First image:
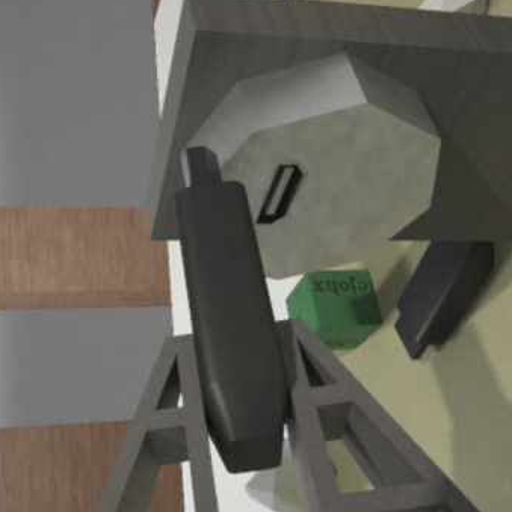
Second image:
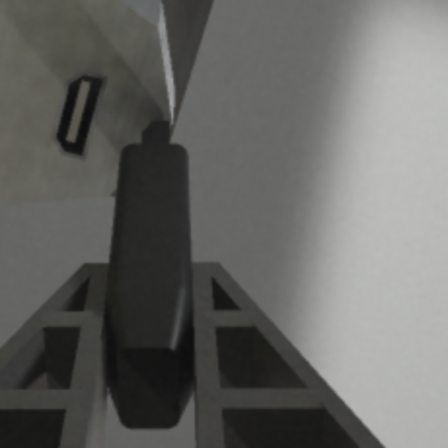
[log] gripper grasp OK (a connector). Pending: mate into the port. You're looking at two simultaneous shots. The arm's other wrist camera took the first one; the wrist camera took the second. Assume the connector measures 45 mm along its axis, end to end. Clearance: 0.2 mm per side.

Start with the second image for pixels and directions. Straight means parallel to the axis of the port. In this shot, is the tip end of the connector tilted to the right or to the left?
It's tilted to the left.
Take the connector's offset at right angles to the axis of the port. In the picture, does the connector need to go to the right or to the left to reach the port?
It needs to go to the left.
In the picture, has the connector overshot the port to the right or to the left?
It has overshot to the right.
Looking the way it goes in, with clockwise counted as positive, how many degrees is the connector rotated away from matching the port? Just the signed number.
-16
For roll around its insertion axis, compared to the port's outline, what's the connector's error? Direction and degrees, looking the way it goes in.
Counterclockwise 16°
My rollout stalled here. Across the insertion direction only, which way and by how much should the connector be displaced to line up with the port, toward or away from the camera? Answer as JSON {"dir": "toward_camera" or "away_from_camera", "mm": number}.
{"dir": "toward_camera", "mm": 5}
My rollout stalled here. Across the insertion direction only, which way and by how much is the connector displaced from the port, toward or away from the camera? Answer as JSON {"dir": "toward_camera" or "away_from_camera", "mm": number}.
{"dir": "away_from_camera", "mm": 5}
